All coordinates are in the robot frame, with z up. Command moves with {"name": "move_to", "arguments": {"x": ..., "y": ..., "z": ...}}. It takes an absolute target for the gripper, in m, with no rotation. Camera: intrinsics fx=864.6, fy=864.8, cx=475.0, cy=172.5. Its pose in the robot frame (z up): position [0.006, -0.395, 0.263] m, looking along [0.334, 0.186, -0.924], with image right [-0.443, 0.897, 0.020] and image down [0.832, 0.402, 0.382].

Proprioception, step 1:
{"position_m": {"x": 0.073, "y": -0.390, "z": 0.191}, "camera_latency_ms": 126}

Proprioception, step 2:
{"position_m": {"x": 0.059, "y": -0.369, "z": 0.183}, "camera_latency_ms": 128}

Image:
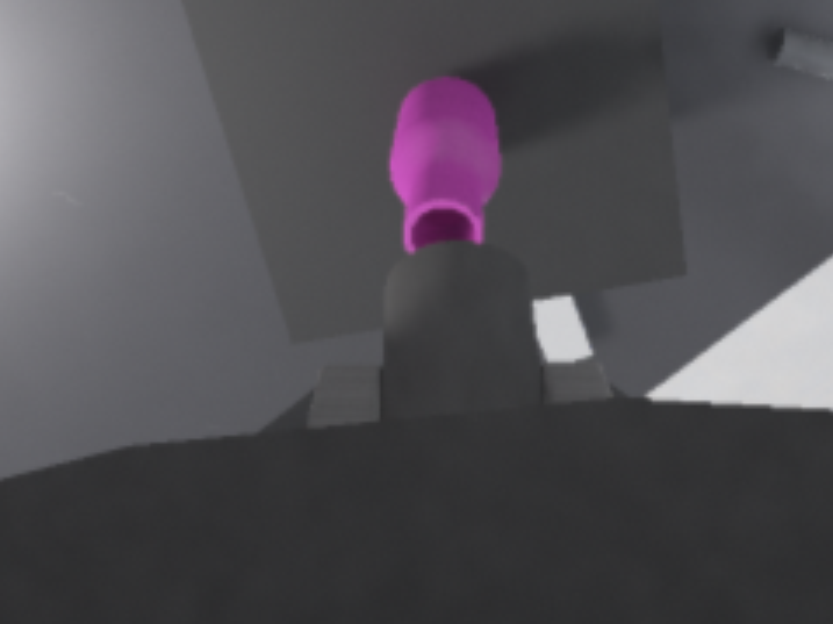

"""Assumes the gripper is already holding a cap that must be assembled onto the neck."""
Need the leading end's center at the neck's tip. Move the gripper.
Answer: {"name": "move_to", "arguments": {"x": 0.063, "y": -0.369, "z": 0.162}}
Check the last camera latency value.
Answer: 128 ms
